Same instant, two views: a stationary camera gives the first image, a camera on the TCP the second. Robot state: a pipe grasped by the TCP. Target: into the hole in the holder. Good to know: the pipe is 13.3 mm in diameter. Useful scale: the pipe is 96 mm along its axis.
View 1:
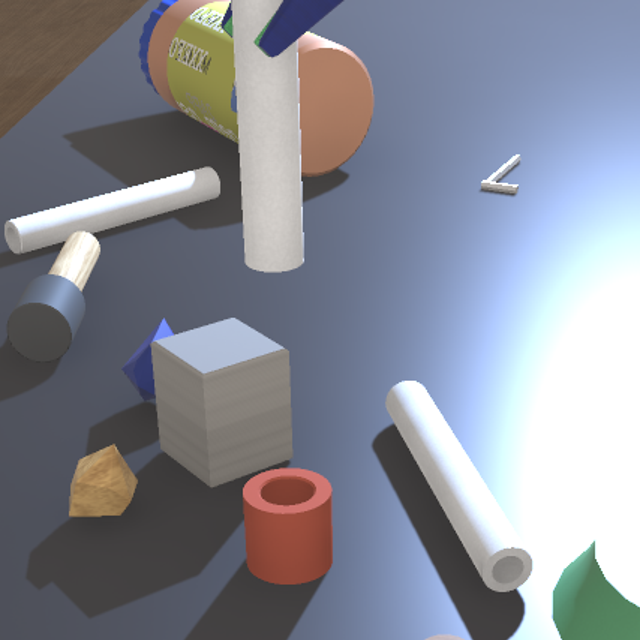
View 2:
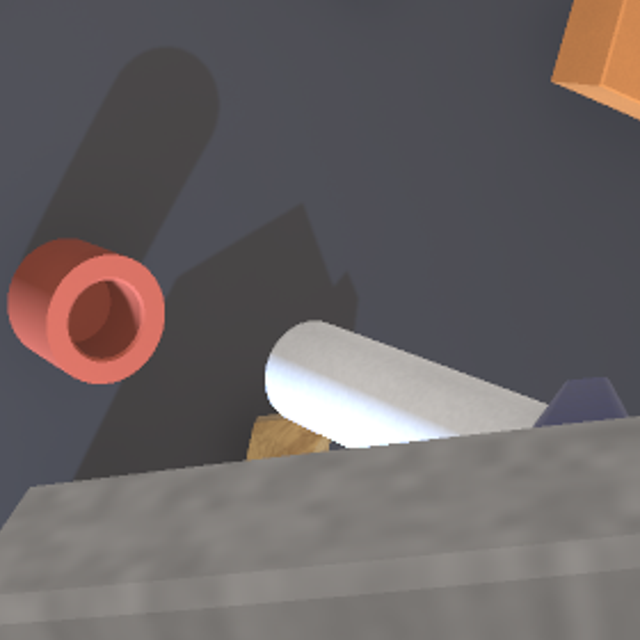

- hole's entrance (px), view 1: (287, 490)
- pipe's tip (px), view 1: (274, 260)
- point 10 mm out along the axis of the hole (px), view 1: (285, 455)
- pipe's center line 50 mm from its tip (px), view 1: (265, 31)
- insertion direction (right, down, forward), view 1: [0.01, 0.84, 0.54]
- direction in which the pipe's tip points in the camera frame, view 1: [0.01, 0.84, 0.54]
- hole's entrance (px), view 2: (106, 320)
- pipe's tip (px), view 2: (309, 371)
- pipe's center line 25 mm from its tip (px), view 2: (426, 421)
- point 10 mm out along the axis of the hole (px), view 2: (129, 331)
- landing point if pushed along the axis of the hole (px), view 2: (115, 287)
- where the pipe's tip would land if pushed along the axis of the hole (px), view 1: (284, 501)
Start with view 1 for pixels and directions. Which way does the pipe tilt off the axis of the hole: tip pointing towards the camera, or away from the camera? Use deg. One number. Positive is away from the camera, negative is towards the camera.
0
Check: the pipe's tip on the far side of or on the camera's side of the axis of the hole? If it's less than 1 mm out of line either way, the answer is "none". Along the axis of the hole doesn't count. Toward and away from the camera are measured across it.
camera's side
